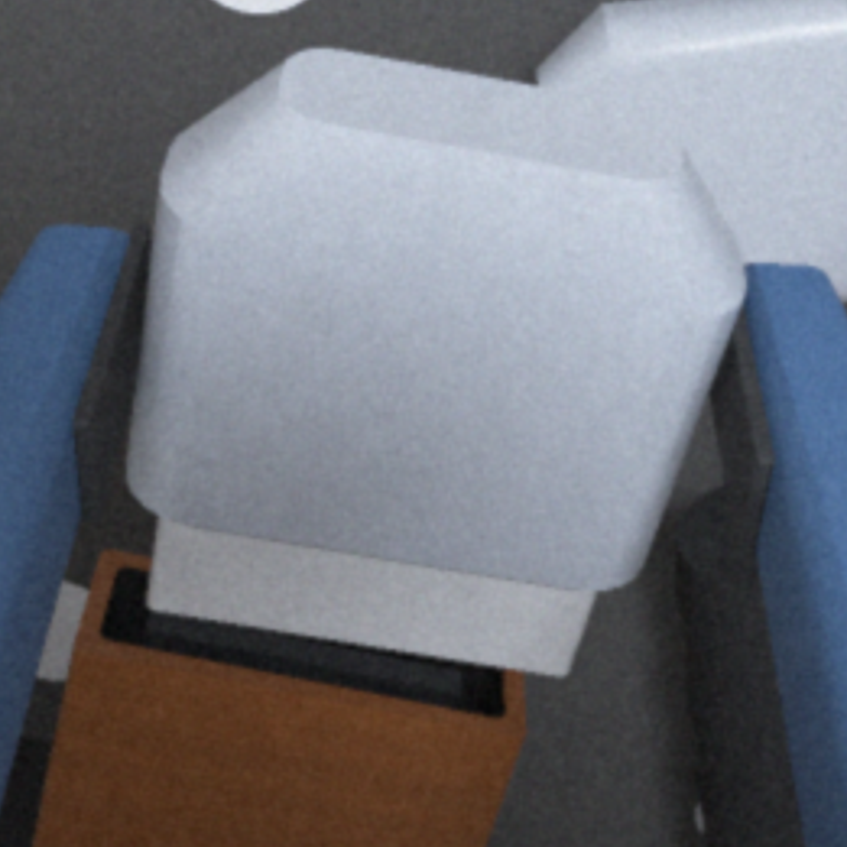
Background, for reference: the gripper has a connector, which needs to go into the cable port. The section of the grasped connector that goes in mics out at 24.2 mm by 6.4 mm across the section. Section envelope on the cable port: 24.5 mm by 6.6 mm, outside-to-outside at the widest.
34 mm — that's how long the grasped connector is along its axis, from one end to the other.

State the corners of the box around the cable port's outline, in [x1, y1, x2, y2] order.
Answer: [97, 564, 506, 720]
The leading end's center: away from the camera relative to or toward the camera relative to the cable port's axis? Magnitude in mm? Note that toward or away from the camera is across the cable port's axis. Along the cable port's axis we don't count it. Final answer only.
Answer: 1.9 mm toward
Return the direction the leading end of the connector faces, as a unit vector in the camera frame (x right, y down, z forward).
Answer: [-0.18, 0.82, 0.54]
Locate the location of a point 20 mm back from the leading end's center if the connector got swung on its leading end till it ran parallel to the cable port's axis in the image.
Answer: [447, 309]
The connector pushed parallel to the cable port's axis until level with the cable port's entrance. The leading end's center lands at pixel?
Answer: [341, 674]
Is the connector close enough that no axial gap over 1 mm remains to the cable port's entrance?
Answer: No
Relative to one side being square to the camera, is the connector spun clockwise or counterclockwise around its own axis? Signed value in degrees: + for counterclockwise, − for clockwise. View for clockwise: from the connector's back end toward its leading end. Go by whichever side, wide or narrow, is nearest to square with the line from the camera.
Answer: 6
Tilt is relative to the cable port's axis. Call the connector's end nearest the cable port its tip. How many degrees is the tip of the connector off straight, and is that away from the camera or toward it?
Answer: 10°, away from the camera
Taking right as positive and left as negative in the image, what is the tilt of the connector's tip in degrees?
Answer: 2°
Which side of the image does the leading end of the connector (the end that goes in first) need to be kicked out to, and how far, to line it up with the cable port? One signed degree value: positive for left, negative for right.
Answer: 2°
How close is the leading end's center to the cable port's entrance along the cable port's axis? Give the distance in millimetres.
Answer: 5.5 mm
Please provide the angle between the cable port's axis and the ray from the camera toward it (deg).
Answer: 49
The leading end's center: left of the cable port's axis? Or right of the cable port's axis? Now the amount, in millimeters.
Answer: 2.5 mm right
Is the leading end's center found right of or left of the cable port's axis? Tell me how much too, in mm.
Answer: 2.5 mm right
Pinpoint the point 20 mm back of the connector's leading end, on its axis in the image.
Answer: [425, 343]
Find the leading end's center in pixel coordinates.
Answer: [362, 601]
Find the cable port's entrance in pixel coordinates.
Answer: [308, 641]
